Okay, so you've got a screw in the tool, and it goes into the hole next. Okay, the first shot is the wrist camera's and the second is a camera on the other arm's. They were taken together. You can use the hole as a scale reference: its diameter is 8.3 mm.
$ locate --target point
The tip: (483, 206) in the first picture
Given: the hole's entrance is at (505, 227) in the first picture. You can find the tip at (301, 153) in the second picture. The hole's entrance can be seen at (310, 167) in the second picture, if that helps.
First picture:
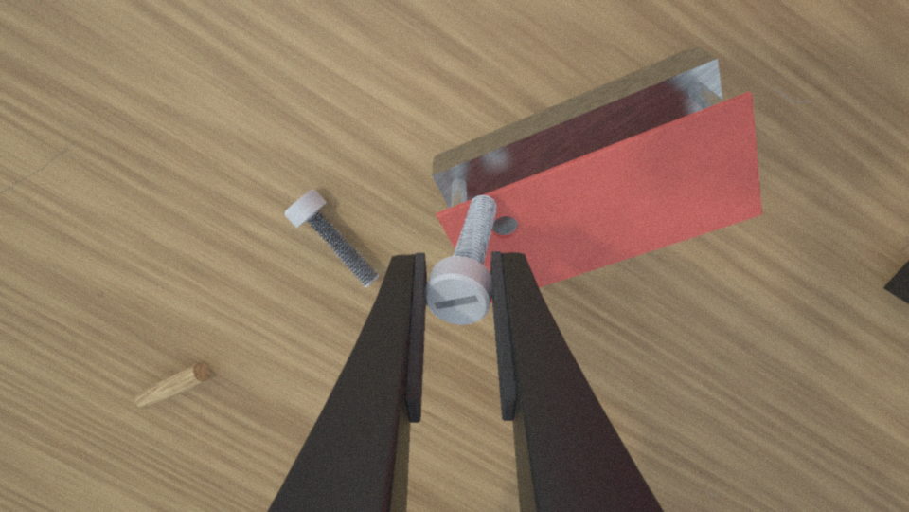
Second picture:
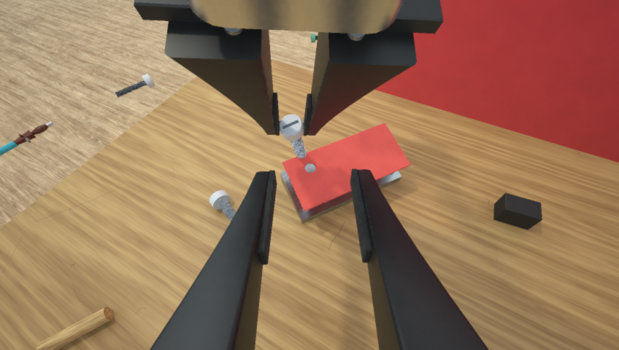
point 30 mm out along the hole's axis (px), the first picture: (514, 291)
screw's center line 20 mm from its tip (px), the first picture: (472, 245)
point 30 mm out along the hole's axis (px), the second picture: (313, 150)
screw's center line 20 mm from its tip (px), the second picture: (296, 141)
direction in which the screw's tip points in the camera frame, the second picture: [0.12, 0.36, 0.93]
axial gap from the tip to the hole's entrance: 0.0032 m
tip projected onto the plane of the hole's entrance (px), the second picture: (301, 155)
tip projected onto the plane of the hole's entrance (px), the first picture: (483, 200)
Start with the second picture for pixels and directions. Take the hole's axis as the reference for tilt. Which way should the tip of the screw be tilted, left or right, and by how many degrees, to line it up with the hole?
Left, 11 degrees
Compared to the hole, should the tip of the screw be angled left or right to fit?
Left.
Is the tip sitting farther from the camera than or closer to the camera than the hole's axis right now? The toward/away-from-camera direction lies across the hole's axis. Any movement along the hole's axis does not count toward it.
farther
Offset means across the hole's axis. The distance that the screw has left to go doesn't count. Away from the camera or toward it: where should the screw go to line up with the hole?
Toward it
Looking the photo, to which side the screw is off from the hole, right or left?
Left
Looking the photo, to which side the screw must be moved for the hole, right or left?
Right
